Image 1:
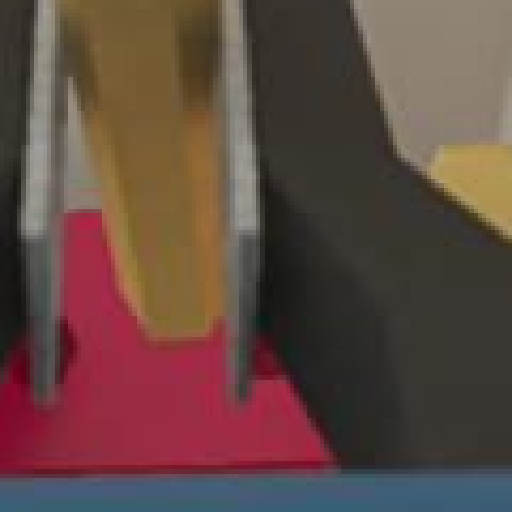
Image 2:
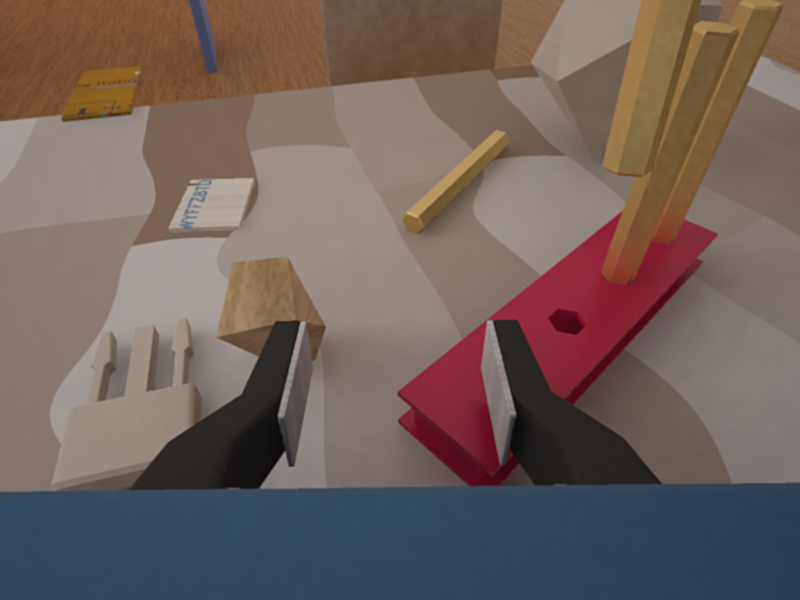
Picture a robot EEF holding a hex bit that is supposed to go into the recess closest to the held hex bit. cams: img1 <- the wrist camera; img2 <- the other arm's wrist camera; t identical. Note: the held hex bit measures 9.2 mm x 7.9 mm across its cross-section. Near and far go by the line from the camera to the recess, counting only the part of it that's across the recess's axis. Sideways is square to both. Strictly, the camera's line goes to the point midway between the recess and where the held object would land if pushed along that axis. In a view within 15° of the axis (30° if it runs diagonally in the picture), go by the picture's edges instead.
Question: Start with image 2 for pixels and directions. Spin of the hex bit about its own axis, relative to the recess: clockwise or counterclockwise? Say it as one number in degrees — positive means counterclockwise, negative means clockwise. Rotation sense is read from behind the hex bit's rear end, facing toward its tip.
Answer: 2
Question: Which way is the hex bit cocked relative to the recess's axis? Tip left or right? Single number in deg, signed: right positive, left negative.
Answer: 4
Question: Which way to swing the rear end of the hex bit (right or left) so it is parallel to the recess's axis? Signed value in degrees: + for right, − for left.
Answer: 4
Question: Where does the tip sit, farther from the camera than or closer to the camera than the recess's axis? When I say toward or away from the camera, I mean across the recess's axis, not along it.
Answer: closer
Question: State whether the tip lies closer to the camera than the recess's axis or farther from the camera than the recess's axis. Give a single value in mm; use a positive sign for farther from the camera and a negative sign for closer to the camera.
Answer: -0.7
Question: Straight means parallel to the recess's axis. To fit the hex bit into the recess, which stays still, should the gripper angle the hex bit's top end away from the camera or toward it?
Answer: Angle the top end 13 degrees toward the camera.
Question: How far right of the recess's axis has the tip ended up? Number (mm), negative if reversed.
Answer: 1.7
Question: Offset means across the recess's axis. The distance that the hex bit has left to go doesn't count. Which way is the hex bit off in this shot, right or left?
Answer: It's off to the right.
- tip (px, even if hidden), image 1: (178, 291)
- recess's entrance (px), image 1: (275, 337)
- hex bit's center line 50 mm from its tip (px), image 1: (137, 22)
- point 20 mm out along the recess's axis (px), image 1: (236, 309)
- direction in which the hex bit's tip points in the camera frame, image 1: [0.05, 0.54, 0.84]
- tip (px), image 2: (626, 171)
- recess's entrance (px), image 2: (567, 321)
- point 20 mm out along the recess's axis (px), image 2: (587, 260)
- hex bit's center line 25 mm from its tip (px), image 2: (665, 22)
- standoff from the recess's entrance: 43.1 mm
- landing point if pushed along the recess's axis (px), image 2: (573, 325)
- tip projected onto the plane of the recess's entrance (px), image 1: (275, 355)
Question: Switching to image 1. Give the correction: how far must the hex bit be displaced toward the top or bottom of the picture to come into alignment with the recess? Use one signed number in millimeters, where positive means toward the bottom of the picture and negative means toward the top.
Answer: -1.9 mm
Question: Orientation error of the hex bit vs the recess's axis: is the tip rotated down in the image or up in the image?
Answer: down
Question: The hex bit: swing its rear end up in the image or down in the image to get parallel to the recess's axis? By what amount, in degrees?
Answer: down, 8 degrees
